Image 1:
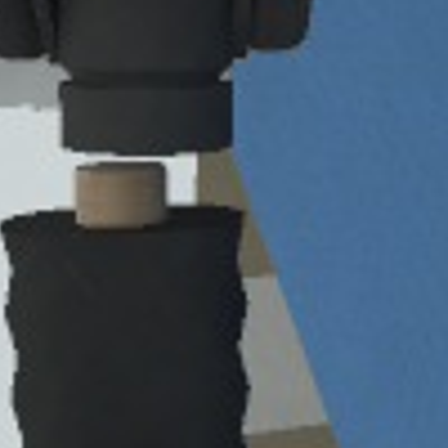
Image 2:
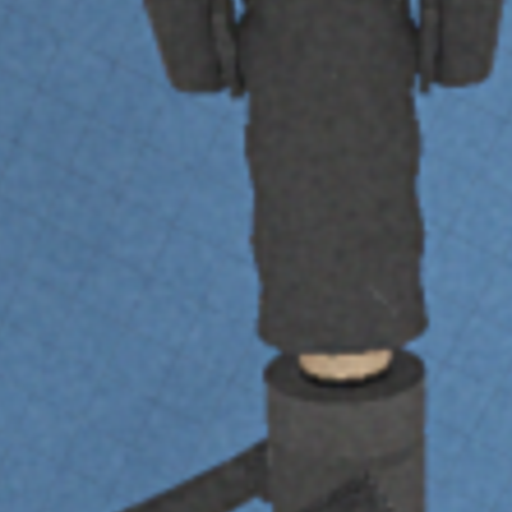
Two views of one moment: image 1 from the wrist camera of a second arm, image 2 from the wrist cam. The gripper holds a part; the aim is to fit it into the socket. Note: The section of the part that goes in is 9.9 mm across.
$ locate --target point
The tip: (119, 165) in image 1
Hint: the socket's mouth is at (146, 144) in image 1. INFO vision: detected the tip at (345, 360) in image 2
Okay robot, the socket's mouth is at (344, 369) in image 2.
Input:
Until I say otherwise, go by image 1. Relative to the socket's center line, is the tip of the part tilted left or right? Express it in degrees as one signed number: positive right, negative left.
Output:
-2
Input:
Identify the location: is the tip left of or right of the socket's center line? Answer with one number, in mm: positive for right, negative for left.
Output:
-2.8
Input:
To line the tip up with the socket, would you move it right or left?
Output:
Right
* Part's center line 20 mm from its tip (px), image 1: (128, 348)
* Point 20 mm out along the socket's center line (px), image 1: (146, 328)
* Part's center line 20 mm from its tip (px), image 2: (336, 182)
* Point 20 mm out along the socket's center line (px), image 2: (339, 197)
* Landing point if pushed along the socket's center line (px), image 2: (345, 379)
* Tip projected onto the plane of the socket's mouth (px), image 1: (119, 144)
